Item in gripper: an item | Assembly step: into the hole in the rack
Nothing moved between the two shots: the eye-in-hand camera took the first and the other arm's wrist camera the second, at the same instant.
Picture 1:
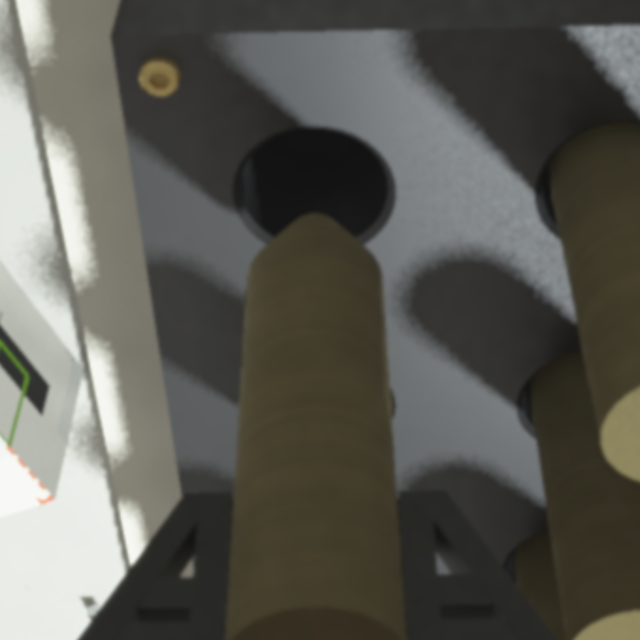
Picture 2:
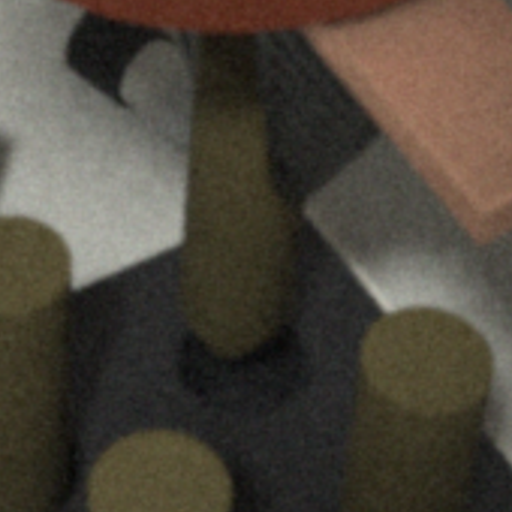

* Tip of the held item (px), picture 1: (314, 233)
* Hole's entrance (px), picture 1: (314, 194)
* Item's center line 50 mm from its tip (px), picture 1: (315, 533)
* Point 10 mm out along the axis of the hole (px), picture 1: (313, 241)
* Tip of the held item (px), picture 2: (230, 341)
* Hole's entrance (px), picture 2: (243, 354)
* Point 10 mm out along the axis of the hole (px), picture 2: (246, 312)
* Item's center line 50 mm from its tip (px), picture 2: (254, 113)
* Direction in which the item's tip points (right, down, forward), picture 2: [-0.06, 0.78, 0.62]
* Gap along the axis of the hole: 4.9 mm
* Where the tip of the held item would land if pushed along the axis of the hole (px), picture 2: (228, 362)
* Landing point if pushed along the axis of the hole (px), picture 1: (315, 210)
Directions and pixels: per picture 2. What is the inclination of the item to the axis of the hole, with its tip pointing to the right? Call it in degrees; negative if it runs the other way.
-1
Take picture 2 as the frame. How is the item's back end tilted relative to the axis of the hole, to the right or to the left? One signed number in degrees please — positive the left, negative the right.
-1
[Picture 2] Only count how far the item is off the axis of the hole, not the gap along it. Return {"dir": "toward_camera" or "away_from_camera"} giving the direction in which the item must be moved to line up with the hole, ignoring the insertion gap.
{"dir": "away_from_camera"}
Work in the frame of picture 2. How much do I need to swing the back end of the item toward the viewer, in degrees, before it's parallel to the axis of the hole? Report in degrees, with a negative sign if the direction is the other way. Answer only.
-1
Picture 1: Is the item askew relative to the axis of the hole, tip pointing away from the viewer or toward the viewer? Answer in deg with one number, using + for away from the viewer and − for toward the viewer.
0
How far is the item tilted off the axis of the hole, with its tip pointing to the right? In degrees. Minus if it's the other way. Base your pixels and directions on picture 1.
-1
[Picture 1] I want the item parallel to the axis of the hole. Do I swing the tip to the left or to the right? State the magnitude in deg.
Right, 1°
